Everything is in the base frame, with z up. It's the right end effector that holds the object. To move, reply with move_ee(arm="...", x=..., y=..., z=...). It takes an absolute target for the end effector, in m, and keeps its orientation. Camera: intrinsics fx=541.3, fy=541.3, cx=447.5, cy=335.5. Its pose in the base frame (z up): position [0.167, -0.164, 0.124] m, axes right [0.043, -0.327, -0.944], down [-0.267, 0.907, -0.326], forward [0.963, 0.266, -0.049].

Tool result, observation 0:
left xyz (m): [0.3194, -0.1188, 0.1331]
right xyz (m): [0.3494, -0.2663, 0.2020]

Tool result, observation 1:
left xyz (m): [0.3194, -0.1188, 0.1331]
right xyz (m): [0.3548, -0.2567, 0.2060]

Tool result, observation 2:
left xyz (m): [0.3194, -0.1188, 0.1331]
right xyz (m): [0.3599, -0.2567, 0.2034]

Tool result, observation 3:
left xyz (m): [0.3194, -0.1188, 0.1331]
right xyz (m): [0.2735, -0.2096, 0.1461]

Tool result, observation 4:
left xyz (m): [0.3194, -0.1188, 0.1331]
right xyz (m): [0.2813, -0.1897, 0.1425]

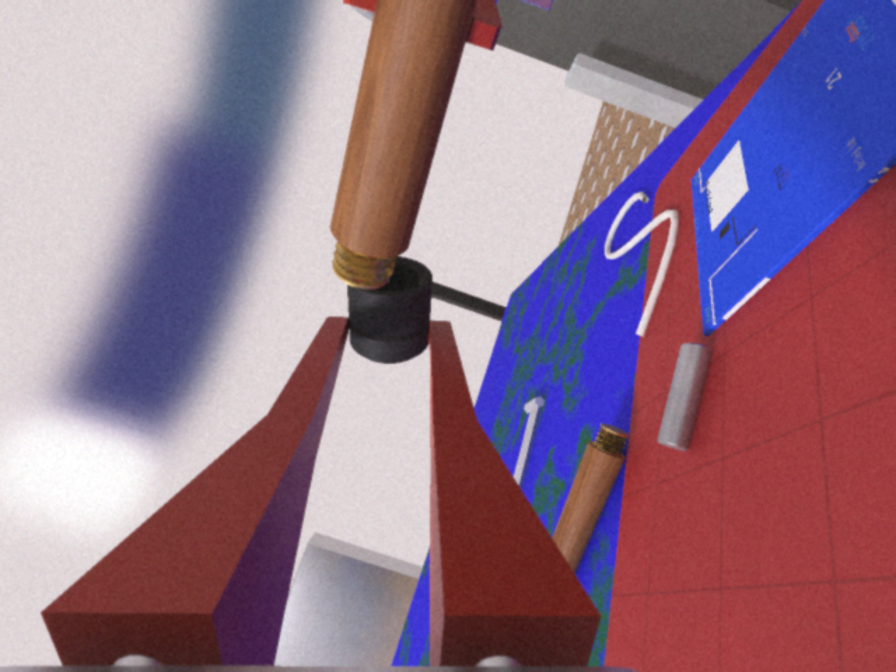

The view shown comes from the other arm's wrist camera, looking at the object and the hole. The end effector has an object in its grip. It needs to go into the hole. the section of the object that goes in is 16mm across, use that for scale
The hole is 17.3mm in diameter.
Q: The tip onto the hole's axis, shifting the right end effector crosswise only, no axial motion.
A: move_ee(arm="right", x=0.2882, y=-0.1935, z=0.1368)
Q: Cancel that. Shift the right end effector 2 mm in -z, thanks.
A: move_ee(arm="right", x=0.2813, y=-0.1897, z=0.1405)
